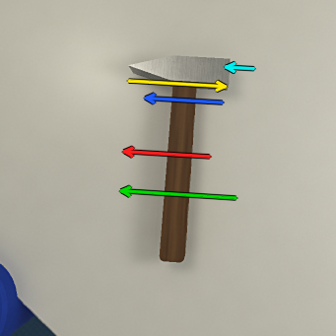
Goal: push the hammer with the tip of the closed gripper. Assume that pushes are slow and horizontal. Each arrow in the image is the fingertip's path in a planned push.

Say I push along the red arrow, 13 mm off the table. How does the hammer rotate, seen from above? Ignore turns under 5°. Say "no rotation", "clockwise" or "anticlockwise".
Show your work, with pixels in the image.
The push goes from (209, 156) to (124, 151).
In the image, it goes mostly left.
The center of mass is at (188, 82).
The push's line passes below the center of mass.
Pushing left, below the center of mass, turns it clockwise.
Answer: clockwise
